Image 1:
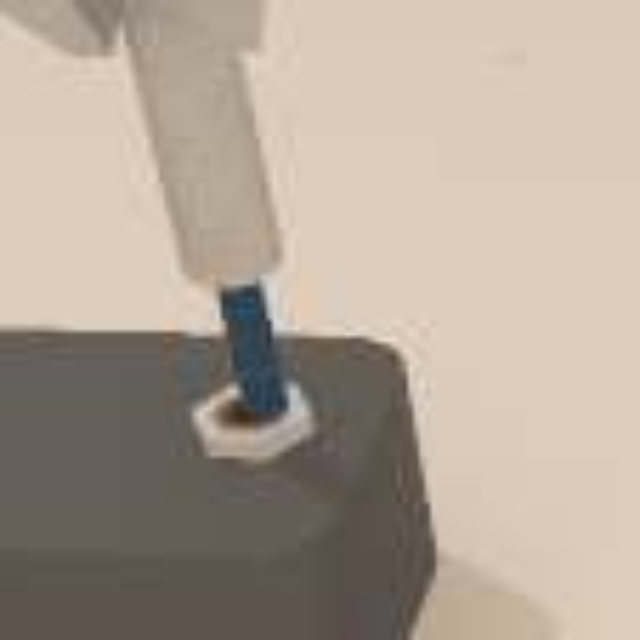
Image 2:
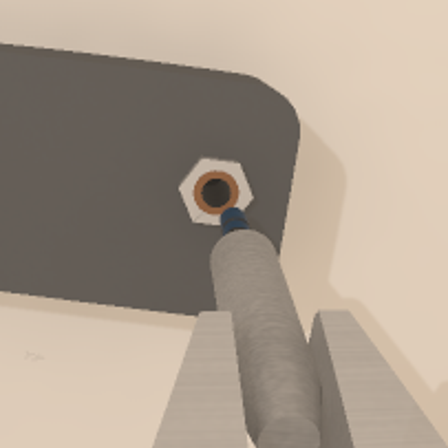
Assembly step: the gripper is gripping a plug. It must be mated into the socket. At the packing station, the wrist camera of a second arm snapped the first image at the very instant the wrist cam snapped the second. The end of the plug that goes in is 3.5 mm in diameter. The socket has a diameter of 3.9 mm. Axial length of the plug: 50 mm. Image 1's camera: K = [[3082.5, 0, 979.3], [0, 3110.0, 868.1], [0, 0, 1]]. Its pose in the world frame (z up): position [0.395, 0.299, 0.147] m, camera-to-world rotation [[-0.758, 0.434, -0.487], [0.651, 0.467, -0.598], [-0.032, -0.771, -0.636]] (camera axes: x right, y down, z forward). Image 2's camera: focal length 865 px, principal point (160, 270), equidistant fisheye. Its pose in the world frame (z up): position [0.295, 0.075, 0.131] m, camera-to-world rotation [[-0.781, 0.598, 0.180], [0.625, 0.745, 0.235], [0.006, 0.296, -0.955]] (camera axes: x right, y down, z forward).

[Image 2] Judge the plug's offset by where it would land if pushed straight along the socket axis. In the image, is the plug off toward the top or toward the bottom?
Bottom
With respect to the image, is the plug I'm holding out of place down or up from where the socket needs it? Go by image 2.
down
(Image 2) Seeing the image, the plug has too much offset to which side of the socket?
The right
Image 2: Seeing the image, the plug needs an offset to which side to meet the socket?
The left
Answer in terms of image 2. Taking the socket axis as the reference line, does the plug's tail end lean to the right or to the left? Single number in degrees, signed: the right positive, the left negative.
0
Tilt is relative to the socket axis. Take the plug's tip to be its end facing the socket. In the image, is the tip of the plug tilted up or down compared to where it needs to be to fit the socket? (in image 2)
up
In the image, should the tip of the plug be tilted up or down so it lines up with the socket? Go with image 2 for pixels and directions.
down
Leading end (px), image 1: (267, 409)
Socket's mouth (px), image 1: (251, 411)
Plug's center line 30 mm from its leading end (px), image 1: (188, 69)
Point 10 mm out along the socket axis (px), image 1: (227, 299)
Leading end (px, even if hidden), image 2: (232, 218)
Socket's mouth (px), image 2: (216, 192)
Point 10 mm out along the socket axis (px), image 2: (221, 210)
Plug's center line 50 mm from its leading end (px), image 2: (288, 442)
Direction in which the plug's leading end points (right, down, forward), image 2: [-0.01, -0.40, 0.92]
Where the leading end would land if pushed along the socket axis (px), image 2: (231, 215)
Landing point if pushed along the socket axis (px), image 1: (271, 430)
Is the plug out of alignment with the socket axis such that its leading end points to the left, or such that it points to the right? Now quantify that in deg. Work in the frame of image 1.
Right, 1°
